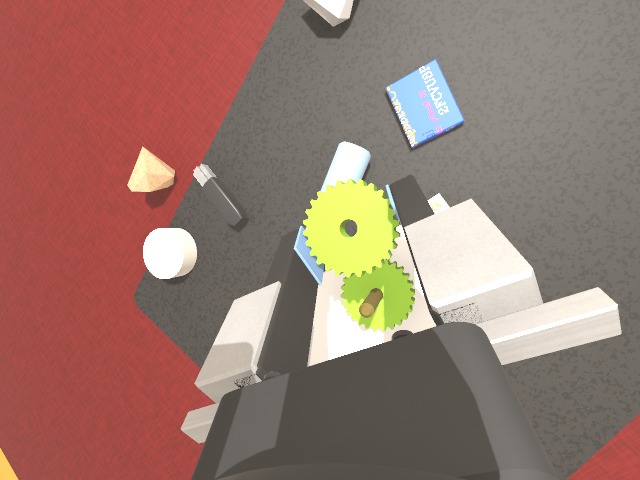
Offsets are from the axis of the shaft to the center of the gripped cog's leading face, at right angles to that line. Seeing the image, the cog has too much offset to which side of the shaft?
The left

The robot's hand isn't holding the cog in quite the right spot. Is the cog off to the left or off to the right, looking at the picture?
It's off to the left.

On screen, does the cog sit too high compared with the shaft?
Yes

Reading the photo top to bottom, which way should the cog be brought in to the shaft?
Toward the bottom

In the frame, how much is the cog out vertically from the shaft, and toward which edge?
41.5 mm, toward the top edge
